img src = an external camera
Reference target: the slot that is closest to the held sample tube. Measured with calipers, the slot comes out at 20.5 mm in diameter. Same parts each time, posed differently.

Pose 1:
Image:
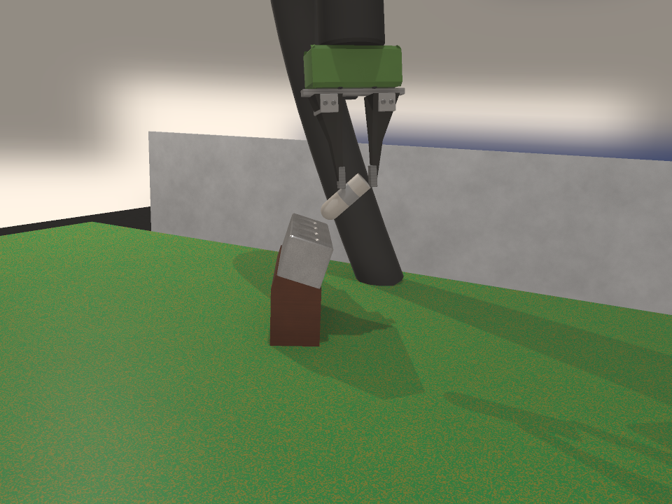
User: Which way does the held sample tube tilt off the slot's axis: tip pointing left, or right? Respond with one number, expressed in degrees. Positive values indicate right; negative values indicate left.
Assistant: -29
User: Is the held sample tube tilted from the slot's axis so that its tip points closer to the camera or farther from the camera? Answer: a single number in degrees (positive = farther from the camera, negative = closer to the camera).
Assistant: 5
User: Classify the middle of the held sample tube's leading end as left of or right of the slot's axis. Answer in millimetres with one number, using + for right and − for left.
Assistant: 7.9
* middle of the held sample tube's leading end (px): (323, 216)
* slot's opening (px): (308, 236)
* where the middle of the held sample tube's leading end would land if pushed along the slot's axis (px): (315, 238)

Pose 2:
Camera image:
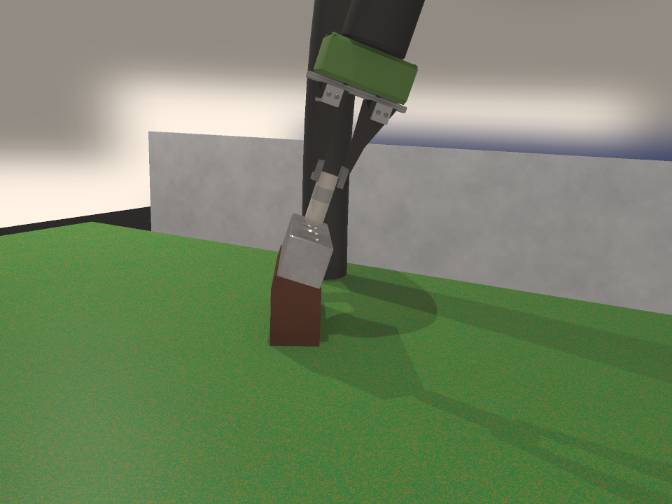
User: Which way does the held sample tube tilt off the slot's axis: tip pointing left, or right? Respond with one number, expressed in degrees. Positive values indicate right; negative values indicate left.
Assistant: 0
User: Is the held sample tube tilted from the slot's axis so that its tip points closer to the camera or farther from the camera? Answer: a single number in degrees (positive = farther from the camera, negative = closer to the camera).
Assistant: 0
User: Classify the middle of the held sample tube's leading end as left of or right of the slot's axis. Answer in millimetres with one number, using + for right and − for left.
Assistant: 0.0
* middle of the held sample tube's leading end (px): (311, 226)
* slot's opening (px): (308, 236)
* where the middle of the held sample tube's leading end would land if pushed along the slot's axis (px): (308, 236)

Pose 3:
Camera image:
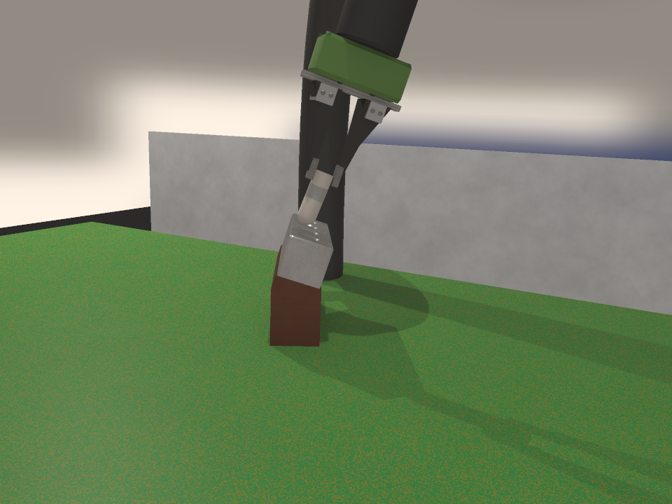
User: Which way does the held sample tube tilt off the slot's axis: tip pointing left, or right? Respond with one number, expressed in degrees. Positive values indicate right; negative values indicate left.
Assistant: -4
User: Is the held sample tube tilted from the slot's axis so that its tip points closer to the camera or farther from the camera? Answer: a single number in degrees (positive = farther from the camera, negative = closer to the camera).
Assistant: -1
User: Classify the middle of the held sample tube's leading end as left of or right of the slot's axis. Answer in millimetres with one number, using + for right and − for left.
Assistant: -8.5
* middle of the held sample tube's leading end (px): (303, 223)
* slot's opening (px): (308, 236)
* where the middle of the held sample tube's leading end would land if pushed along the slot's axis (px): (300, 234)

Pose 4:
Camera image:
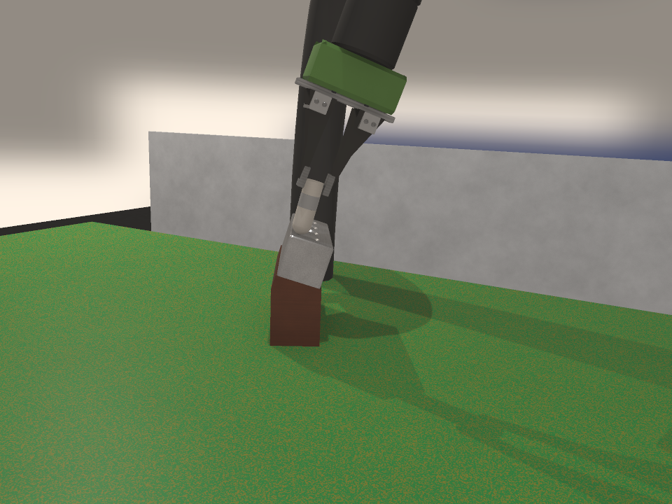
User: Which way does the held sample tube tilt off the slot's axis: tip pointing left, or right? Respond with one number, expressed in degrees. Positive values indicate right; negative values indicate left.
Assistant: 2
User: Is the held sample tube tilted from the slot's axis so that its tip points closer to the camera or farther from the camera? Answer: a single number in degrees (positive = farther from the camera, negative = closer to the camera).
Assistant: 0
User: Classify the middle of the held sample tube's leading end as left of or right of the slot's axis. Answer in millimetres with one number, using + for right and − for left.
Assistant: -9.4
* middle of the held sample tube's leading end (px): (299, 233)
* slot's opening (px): (308, 236)
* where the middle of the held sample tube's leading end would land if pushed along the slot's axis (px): (299, 234)

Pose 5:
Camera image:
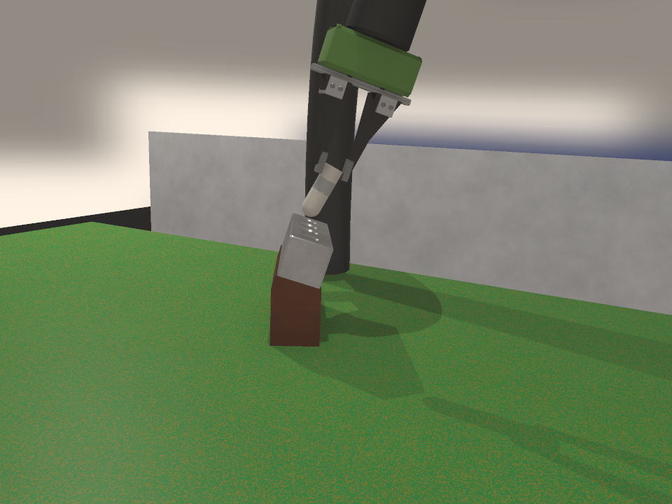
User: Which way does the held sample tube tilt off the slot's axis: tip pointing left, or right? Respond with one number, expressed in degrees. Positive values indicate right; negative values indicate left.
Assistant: -12
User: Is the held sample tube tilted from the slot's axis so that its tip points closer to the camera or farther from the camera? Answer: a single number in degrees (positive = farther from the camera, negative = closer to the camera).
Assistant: -3
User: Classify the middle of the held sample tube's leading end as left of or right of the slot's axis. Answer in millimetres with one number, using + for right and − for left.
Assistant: -8.3
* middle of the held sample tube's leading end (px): (306, 215)
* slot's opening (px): (308, 236)
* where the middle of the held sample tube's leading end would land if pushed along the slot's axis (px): (300, 234)

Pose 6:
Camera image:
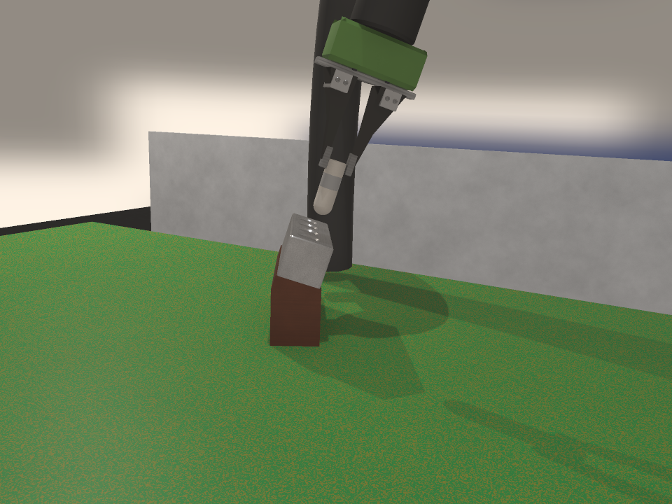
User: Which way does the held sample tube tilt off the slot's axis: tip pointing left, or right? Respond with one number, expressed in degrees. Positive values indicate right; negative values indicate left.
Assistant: 1
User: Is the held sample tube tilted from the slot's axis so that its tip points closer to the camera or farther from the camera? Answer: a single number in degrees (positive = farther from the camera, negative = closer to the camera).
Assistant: 0
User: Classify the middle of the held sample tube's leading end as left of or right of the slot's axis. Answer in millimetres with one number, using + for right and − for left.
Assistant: 4.1
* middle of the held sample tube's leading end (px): (320, 214)
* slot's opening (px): (308, 236)
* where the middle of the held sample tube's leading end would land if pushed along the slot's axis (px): (311, 238)

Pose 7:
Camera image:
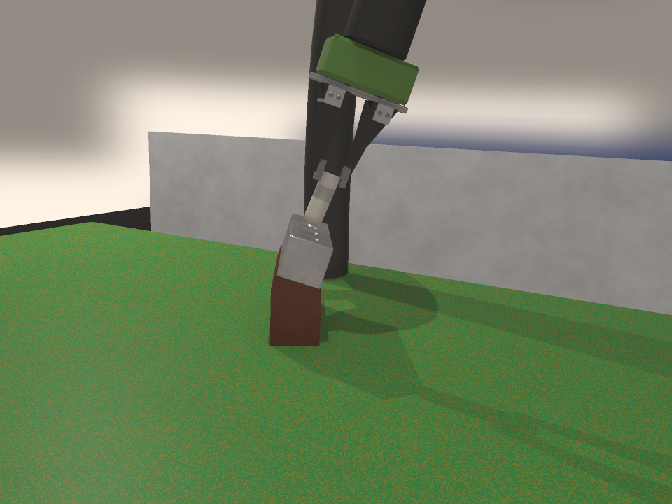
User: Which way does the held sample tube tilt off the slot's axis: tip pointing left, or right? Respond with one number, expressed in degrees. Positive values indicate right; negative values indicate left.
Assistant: -4
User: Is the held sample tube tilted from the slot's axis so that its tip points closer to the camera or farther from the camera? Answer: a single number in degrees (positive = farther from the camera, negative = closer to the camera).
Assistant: -4
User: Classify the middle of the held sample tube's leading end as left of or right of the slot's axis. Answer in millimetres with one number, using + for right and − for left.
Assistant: -1.7
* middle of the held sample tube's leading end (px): (310, 224)
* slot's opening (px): (308, 236)
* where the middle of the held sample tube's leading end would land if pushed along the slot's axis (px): (306, 235)

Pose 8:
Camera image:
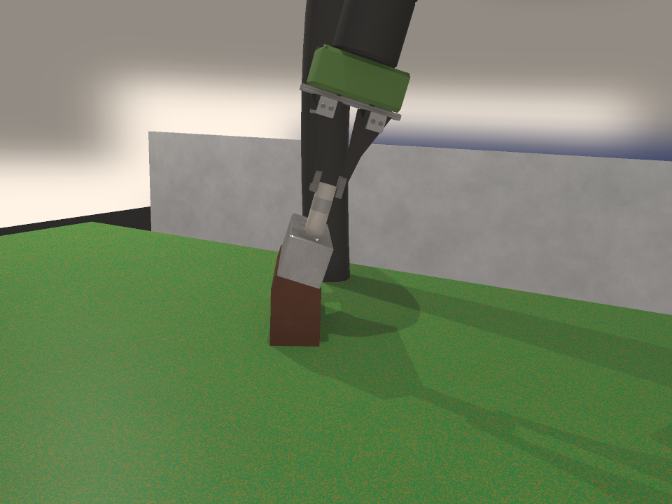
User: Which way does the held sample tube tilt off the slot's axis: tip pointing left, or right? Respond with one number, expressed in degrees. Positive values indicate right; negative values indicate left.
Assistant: 3
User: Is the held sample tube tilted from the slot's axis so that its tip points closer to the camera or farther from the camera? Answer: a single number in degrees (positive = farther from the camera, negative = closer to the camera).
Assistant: 0
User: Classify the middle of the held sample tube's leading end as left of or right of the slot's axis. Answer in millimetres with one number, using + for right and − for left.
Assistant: 3.9
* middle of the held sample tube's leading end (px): (312, 237)
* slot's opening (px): (308, 236)
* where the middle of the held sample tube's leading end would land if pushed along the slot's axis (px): (311, 237)
